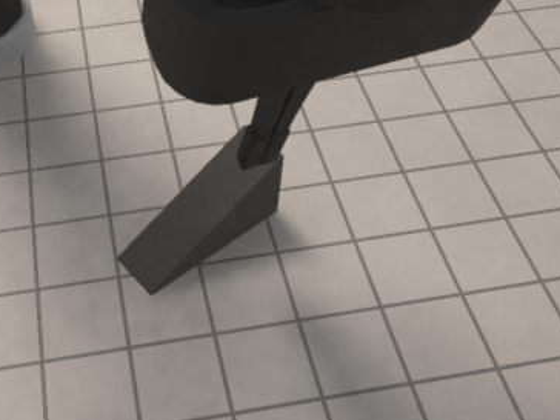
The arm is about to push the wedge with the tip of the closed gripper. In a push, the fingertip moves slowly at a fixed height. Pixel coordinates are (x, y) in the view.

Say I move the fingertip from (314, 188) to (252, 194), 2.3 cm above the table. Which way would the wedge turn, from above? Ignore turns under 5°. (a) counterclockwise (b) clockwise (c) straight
a
